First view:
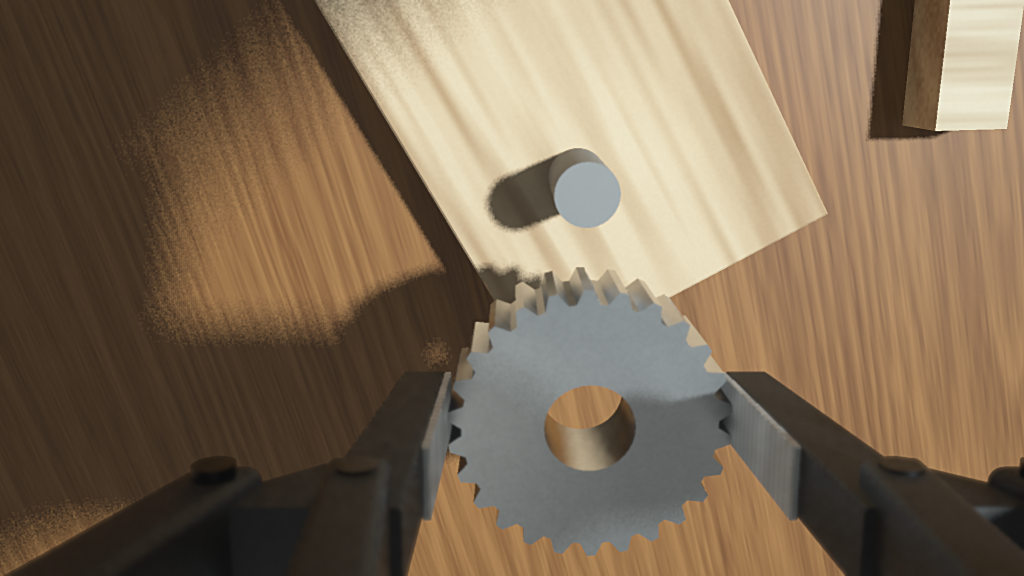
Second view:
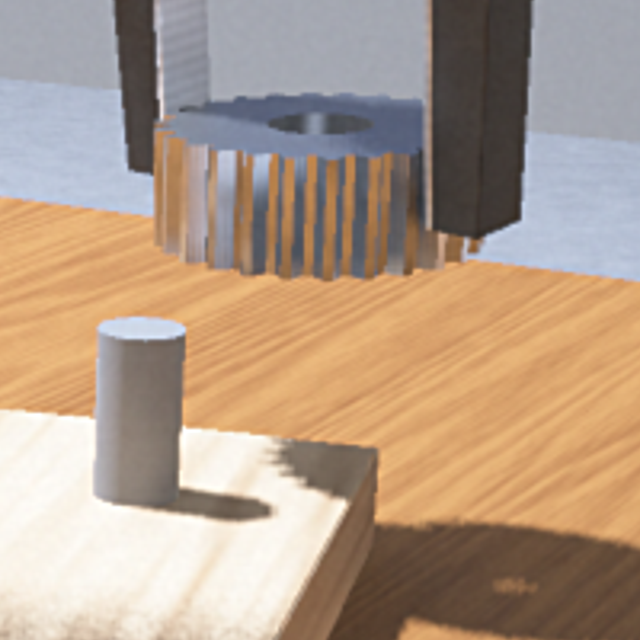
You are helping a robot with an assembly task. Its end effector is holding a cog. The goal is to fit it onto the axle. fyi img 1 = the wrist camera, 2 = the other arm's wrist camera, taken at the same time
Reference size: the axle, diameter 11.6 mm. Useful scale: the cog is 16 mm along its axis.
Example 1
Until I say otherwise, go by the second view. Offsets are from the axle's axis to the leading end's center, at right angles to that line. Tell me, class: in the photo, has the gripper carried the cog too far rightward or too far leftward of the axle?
It has carried it too far rightward.

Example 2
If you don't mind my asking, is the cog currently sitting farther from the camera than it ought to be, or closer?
farther

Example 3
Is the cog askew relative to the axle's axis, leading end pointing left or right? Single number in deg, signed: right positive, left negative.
+1

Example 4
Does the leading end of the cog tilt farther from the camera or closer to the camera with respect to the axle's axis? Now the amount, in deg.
1 degree farther

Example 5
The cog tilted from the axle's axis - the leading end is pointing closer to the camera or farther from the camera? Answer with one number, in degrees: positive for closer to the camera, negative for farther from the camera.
-1

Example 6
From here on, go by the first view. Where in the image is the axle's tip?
(587, 195)

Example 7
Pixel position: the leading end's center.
(581, 391)

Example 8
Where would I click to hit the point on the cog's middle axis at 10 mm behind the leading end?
(586, 413)

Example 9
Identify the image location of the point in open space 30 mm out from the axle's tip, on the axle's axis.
(607, 230)

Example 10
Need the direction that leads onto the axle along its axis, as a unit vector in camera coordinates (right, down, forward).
[0.00, -0.27, 0.96]

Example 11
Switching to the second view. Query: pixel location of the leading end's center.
(316, 239)

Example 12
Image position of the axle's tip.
(141, 328)

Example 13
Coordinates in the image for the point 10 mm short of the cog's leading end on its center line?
(318, 168)

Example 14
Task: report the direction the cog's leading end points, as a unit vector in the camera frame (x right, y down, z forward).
[0.04, 0.94, 0.34]

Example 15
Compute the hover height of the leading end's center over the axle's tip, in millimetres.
7

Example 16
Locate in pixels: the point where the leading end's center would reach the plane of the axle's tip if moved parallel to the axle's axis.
(313, 288)

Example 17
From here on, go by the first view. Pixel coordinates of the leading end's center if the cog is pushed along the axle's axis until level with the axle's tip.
(578, 375)

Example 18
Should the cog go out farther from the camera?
No

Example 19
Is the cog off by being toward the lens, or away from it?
Away from the lens, 32 mm.
